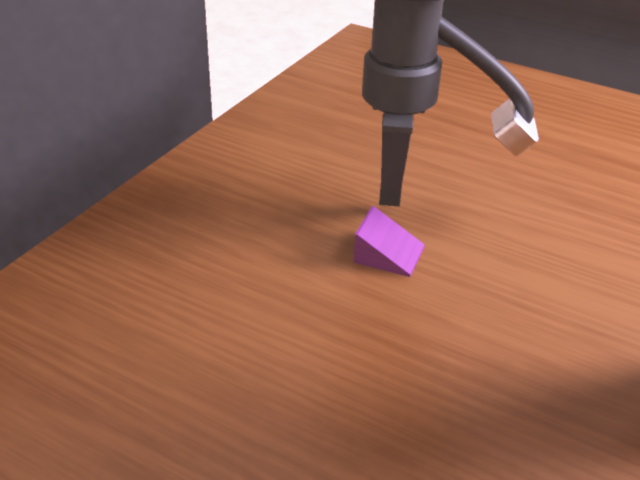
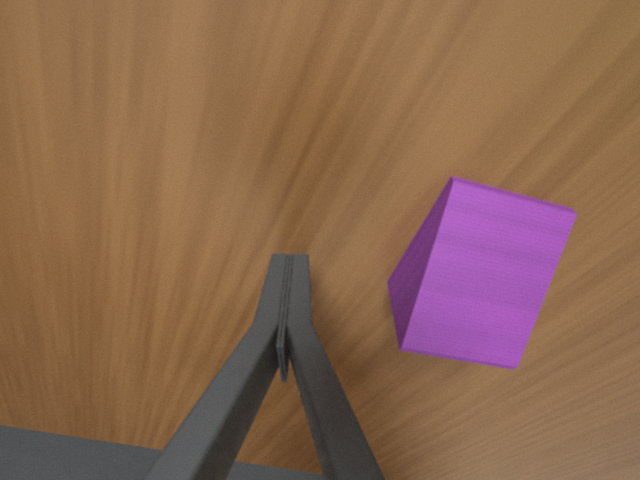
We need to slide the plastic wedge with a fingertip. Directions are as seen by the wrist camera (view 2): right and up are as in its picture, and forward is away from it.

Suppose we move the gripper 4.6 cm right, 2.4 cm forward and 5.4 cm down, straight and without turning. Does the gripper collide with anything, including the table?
No

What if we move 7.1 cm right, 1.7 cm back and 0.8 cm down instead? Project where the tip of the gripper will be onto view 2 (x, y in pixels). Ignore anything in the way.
(533, 308)

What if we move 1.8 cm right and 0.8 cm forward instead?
(343, 271)
